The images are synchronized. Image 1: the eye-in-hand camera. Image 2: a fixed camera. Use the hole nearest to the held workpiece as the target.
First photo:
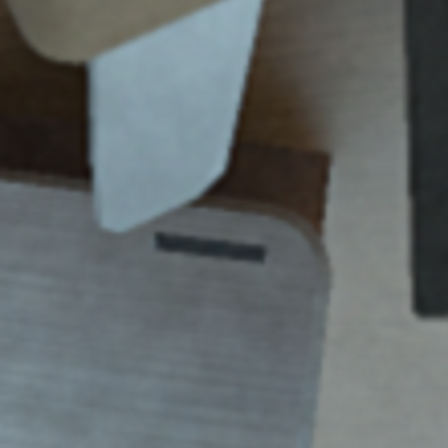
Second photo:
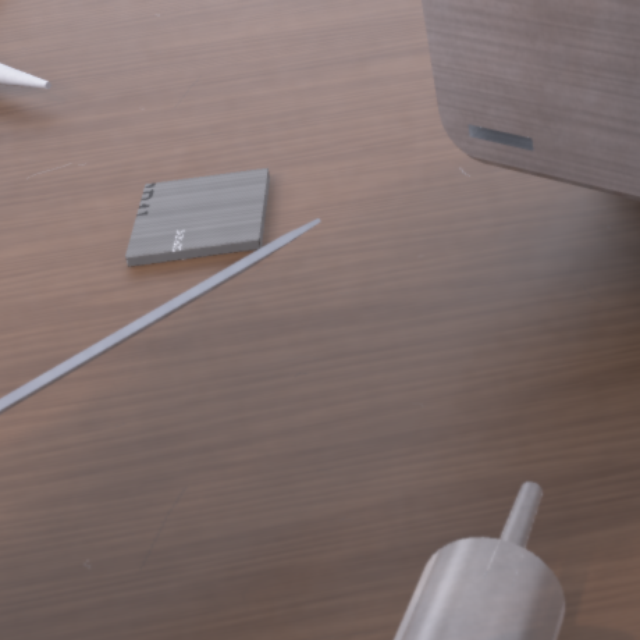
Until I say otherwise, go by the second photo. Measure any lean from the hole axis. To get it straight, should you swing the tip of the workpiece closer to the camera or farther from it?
farther
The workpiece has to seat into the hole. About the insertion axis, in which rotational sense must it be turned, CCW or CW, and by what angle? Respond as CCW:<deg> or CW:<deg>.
CW:33
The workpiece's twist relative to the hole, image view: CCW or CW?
CCW
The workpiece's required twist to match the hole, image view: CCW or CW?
CW
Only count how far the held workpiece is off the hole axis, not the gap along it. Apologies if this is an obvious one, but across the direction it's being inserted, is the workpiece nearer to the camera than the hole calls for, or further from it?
nearer
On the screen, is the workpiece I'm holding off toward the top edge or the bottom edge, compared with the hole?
top
